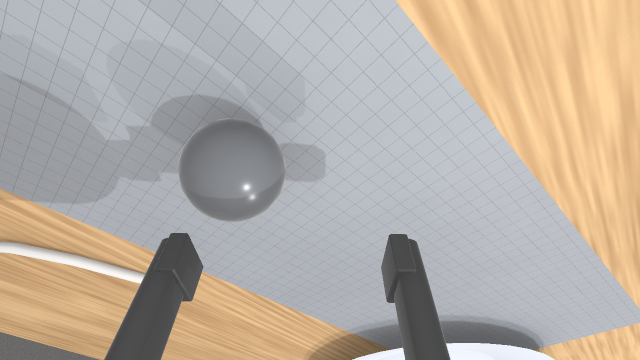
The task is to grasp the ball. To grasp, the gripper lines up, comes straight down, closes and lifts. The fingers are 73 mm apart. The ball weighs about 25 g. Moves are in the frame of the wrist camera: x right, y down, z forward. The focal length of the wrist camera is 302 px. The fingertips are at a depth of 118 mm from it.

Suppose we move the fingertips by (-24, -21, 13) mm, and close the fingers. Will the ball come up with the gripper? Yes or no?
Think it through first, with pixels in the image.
Open fingertips: (154, 195) and (322, 196)
Their height above the table: 25 mm
Way in: clear.
The fingers overlap it by 17 mm from their tips.
Width at the pads: 41 mm
Once gripped, the pads press on it about 10° from head-on.
Weight: about 25 g
Center of mass: (234, 170), 11 mm horizontally from the middle of where it's gripped
The pads can hold that.
Answer: Yes

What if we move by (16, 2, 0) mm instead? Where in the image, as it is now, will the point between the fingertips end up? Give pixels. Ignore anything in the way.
(332, 257)

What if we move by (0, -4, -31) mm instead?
(279, 262)

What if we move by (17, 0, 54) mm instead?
(329, 228)

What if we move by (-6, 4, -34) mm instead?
(256, 293)

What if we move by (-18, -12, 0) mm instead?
(243, 220)

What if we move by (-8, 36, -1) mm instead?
(270, 346)

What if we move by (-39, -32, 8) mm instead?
(197, 169)

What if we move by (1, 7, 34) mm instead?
(299, 248)
